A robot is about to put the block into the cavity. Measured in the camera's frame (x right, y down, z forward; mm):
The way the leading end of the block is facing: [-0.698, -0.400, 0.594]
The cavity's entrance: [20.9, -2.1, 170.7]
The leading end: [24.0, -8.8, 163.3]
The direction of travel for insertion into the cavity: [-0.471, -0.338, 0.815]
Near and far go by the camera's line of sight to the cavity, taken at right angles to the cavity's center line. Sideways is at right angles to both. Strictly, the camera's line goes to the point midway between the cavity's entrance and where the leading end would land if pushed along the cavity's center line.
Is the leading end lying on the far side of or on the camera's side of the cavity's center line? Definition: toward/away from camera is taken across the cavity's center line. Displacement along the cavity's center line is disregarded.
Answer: camera's side
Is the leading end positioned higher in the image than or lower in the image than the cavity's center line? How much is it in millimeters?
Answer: 8.0 mm higher
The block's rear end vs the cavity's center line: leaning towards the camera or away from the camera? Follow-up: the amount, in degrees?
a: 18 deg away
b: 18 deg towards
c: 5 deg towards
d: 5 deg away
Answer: a
